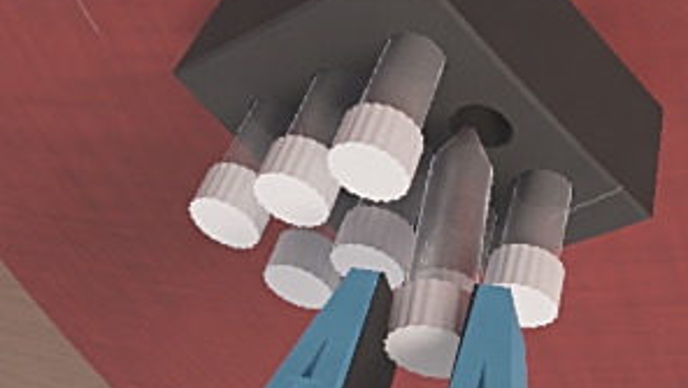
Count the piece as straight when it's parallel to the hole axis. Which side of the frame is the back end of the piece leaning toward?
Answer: Right
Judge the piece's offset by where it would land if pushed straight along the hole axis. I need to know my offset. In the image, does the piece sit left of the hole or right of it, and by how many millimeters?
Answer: Left of it, 1.6 mm
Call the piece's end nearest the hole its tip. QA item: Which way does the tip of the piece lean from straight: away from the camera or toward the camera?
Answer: The tip leans 5° away from the camera.
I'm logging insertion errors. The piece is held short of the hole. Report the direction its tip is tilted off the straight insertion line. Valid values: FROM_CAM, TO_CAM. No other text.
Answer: FROM_CAM
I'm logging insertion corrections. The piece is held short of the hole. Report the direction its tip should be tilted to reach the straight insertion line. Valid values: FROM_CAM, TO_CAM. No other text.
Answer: TO_CAM
